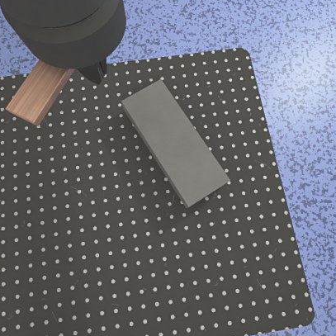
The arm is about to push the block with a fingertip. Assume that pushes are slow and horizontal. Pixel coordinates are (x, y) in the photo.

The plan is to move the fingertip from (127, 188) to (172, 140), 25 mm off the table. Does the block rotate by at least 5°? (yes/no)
no
